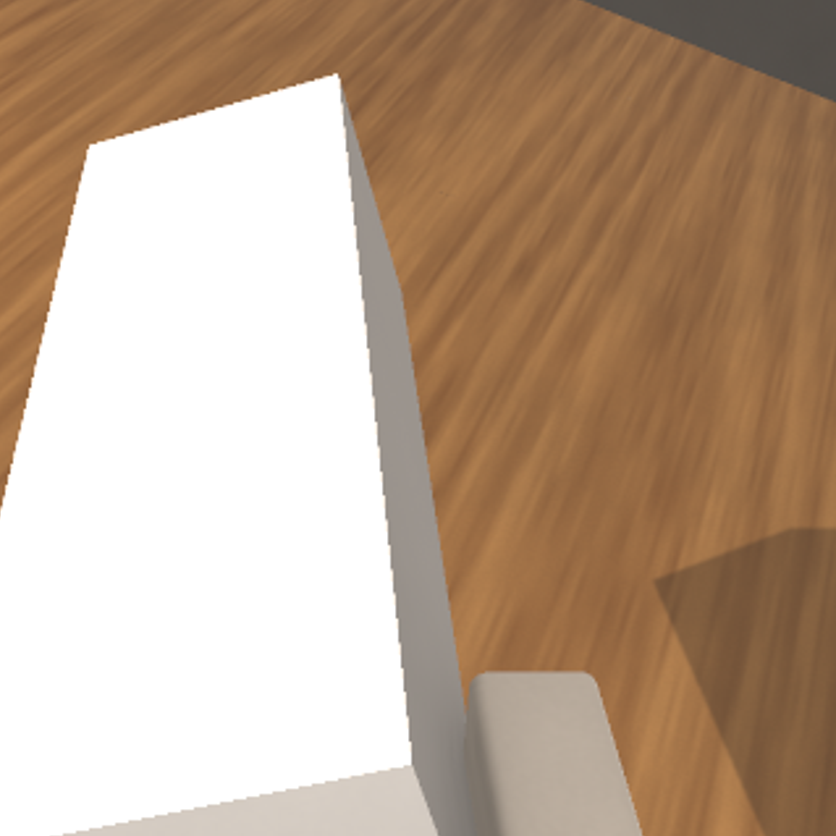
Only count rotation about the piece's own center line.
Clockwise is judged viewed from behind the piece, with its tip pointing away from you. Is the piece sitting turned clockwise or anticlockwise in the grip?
Anticlockwise
